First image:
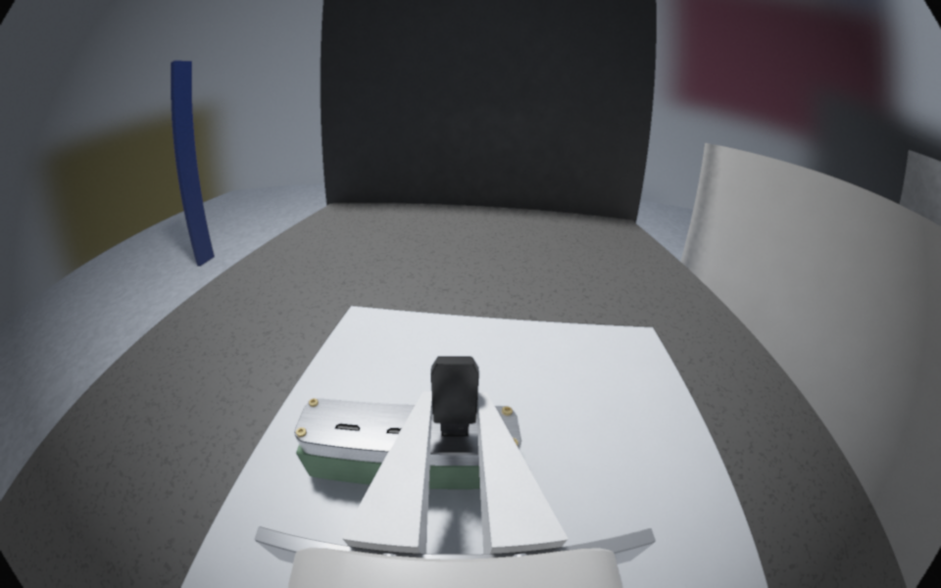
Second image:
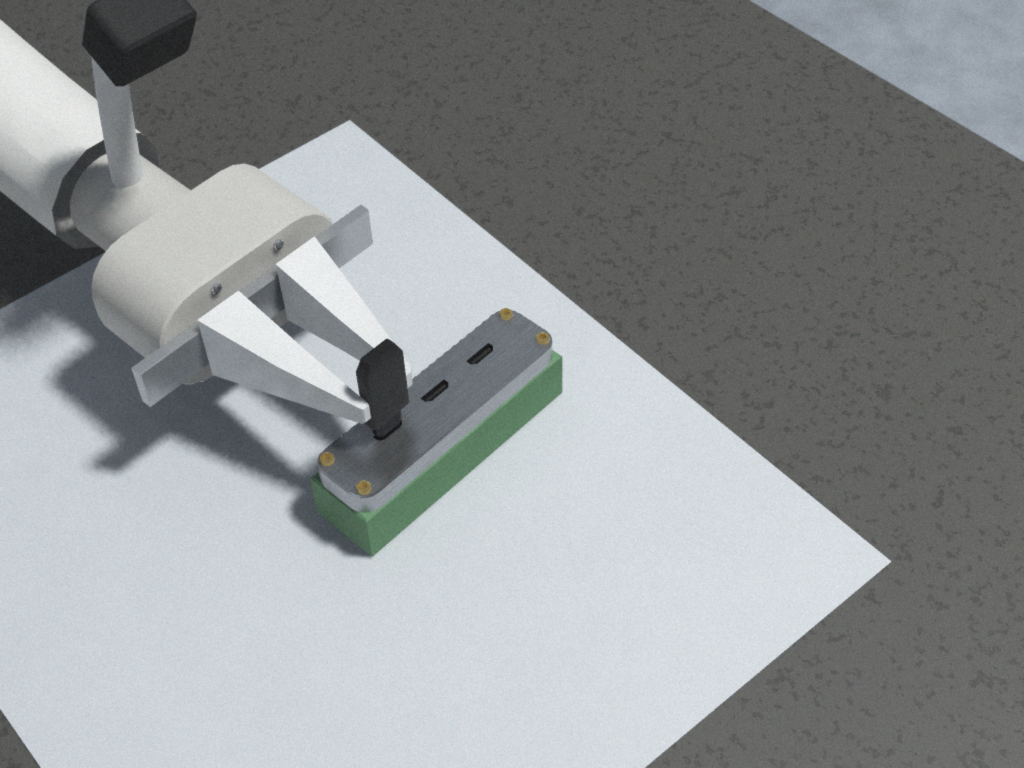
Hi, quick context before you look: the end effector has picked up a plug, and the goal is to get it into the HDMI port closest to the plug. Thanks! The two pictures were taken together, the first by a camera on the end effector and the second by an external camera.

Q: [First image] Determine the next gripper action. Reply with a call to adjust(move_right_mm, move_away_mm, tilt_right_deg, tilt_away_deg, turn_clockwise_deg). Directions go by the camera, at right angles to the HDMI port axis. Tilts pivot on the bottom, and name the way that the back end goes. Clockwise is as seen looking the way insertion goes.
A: adjust(0.1, -0.1, 0, 0, 0)
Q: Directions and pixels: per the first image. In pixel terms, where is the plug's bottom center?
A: (454, 430)
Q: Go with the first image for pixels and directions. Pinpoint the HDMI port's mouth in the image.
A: (454, 432)
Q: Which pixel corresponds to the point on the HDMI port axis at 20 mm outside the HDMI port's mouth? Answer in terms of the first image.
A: (454, 407)
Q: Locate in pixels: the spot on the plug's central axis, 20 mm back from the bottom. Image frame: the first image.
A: (454, 403)
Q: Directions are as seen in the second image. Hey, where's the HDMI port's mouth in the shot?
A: (389, 429)
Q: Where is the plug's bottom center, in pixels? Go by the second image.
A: (388, 426)
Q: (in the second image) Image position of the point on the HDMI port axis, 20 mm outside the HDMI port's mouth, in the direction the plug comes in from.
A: (384, 399)
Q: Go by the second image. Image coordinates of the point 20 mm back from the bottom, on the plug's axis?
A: (384, 395)
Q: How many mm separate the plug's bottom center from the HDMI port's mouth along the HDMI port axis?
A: 2 mm
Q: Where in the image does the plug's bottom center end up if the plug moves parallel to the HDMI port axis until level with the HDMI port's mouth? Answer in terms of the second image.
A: (389, 429)
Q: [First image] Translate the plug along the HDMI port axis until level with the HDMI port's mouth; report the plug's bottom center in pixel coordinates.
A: (454, 432)
